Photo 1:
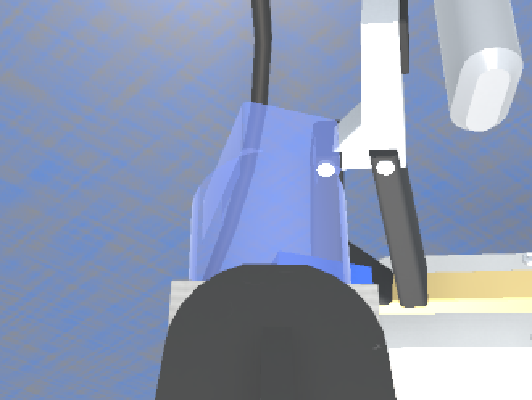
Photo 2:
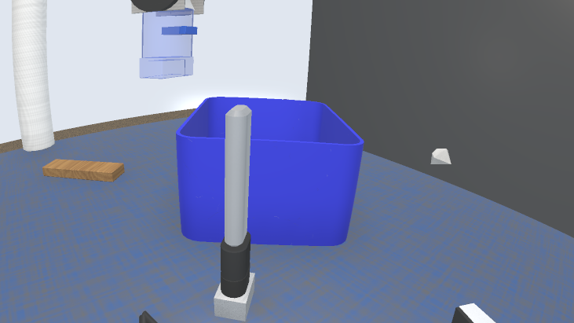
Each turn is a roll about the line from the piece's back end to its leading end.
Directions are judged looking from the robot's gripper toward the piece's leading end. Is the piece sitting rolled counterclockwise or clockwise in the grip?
Clockwise
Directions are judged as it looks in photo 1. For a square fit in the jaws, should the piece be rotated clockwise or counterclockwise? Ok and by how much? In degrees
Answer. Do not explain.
15° counterclockwise
